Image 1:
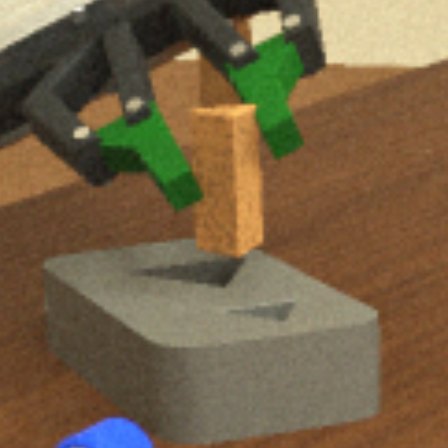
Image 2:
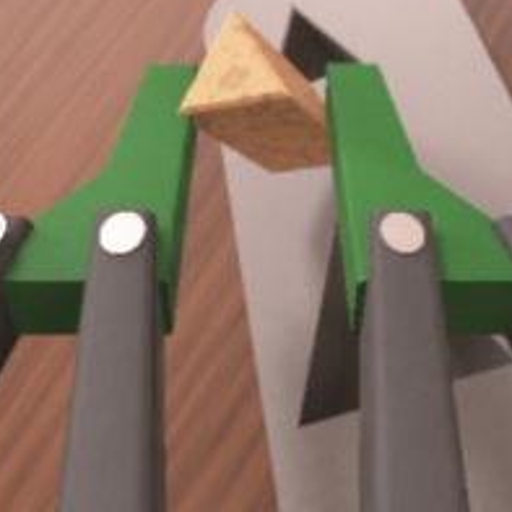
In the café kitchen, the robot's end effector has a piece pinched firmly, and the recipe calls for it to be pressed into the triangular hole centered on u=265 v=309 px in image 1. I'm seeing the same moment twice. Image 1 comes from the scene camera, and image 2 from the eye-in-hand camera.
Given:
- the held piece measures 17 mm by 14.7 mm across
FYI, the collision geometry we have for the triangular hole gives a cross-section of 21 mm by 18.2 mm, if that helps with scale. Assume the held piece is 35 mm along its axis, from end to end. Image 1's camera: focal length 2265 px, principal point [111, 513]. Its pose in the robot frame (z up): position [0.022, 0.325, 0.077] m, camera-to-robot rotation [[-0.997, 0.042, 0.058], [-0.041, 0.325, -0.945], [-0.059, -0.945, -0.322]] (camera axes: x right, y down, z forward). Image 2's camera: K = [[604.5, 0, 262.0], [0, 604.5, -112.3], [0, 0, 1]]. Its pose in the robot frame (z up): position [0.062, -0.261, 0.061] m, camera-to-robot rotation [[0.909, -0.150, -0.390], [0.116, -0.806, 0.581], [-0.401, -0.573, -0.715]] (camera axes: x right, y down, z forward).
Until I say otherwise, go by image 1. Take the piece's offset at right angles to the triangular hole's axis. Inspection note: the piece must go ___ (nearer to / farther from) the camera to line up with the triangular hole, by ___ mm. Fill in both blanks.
Nearer to, 20.1 mm

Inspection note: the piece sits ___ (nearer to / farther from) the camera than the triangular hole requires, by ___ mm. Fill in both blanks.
Farther from, 20.1 mm

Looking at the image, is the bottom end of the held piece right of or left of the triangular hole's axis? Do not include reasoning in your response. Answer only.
Left

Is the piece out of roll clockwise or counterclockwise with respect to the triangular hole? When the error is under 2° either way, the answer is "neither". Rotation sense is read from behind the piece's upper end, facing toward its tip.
Clockwise

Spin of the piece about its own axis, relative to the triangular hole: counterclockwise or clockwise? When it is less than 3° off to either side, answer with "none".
Clockwise
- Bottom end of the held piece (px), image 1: [232, 251]
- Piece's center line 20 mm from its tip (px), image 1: [229, 171]
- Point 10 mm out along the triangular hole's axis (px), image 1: [263, 269]
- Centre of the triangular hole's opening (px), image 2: [306, 54]
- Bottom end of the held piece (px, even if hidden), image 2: [316, 139]
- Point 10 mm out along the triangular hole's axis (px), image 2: [289, 36]
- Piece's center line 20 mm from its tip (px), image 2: [272, 104]
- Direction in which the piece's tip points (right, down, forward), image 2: [0.40, 0.57, 0.71]
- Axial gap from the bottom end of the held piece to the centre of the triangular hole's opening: 10.3 mm
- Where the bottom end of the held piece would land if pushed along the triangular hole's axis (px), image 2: [334, 154]
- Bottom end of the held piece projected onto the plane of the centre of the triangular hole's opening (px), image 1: [234, 291]

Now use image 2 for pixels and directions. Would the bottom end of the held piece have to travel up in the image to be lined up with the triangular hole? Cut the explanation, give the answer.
Yes

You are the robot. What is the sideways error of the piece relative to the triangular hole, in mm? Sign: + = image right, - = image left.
+4.7 mm

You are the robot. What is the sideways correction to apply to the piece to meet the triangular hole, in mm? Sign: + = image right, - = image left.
-4.7 mm
